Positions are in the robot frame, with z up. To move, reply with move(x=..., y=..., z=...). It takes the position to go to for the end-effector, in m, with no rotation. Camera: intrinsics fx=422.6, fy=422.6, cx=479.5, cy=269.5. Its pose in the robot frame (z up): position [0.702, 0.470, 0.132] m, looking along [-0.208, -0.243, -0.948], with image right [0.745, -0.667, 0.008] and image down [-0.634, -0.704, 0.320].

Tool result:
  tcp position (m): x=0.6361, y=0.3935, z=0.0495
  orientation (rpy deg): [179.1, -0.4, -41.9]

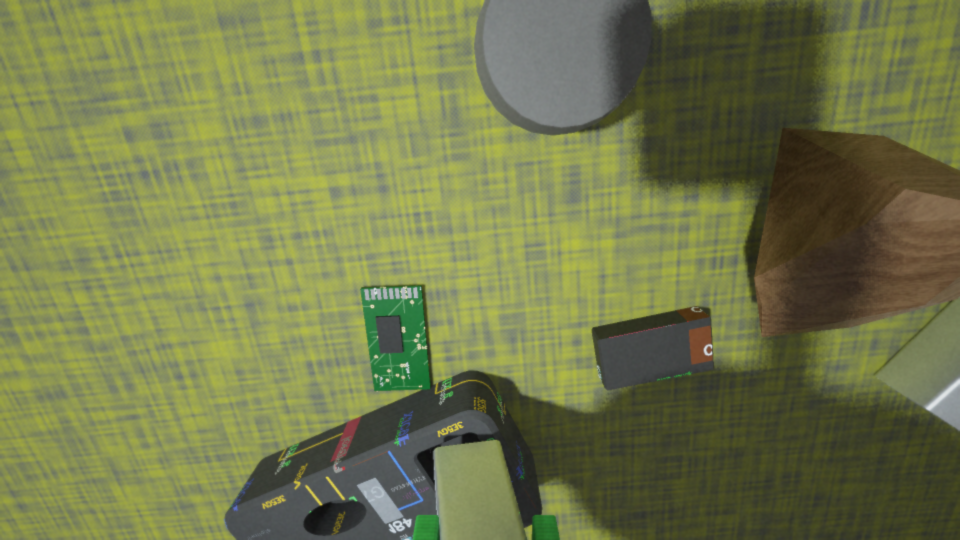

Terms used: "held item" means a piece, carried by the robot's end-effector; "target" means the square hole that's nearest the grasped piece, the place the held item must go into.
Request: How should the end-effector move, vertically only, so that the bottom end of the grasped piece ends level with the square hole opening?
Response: move(x=0.6361, y=0.3935, z=0.0456)
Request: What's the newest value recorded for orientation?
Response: [179.1, -0.4, -41.9]
